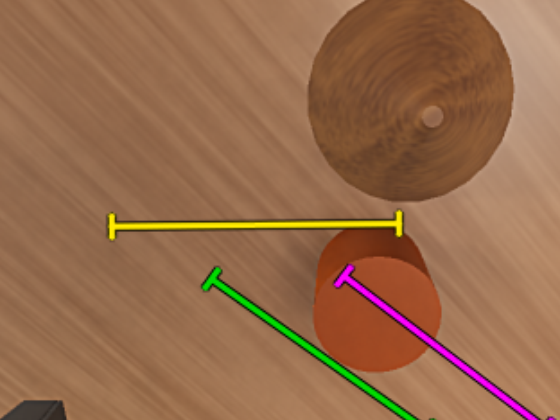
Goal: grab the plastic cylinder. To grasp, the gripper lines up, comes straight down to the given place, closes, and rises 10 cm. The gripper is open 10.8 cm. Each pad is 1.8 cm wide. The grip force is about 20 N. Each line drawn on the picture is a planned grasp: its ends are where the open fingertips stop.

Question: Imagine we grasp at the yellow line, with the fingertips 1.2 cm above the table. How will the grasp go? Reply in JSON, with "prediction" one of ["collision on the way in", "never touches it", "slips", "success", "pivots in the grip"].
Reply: {"prediction": "collision on the way in"}
